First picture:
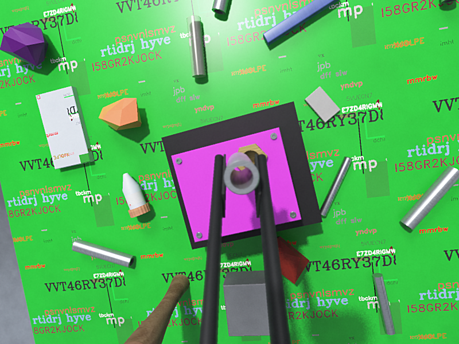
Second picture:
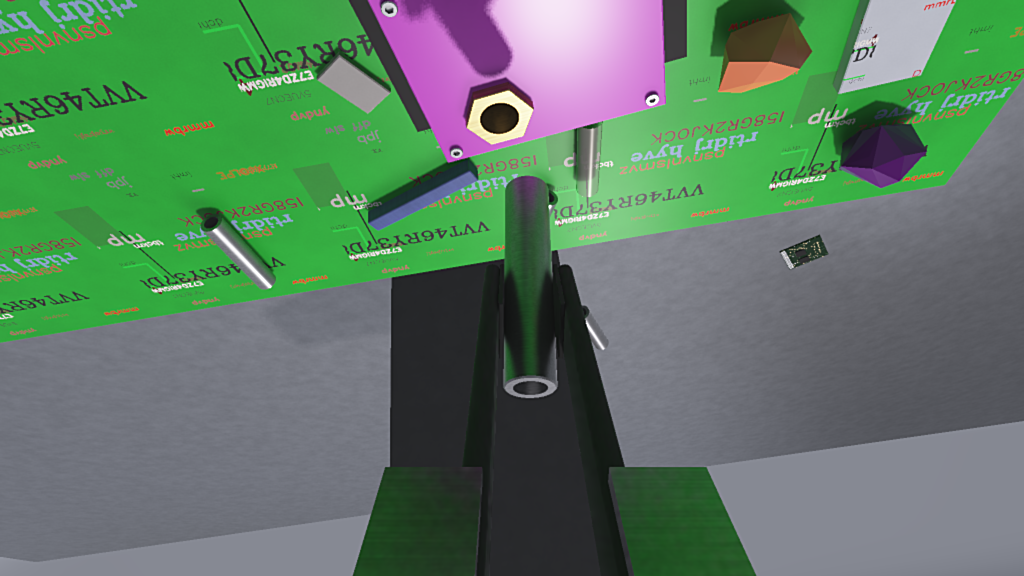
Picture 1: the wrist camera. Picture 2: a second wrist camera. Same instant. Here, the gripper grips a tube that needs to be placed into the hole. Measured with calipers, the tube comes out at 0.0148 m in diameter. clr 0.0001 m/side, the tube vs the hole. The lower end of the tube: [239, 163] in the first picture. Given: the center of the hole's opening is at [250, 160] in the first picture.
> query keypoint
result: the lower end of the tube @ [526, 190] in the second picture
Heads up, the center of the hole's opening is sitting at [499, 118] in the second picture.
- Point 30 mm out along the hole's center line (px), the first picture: [248, 163]
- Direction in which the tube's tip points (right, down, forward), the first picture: [0.02, -0.11, 0.99]
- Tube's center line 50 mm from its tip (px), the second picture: [529, 318]
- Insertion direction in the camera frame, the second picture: [-0.11, -0.84, 0.54]
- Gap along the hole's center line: 37 mm
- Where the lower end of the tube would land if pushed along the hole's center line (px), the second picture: [515, 118]
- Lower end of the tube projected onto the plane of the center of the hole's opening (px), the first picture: [243, 159]

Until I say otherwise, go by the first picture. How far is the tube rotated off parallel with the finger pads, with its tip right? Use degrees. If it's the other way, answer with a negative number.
0

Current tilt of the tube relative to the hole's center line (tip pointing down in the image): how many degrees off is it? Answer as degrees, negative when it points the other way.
0

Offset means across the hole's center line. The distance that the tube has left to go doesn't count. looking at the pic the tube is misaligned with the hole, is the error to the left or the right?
to the left

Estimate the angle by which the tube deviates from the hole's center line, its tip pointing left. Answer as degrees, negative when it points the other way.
6

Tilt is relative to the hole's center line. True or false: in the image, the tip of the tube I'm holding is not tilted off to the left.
False

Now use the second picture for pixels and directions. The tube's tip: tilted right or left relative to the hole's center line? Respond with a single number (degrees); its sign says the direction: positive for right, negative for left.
6

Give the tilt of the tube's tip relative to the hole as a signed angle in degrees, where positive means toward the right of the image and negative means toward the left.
+6°
